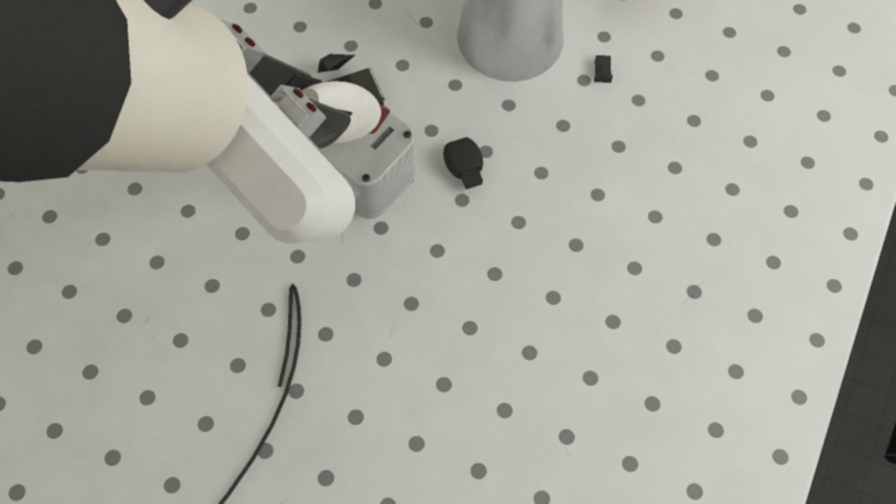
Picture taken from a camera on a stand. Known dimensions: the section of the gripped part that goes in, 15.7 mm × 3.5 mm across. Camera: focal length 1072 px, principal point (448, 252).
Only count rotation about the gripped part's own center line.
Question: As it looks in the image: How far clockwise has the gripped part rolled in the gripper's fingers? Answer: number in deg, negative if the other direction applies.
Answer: -6.9

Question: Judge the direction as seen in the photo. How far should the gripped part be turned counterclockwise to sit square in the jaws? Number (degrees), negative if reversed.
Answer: -6.9

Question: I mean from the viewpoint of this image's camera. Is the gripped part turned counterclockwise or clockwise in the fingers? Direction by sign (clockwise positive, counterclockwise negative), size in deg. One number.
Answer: -6.9

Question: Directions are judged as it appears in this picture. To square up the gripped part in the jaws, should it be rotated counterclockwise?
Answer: no
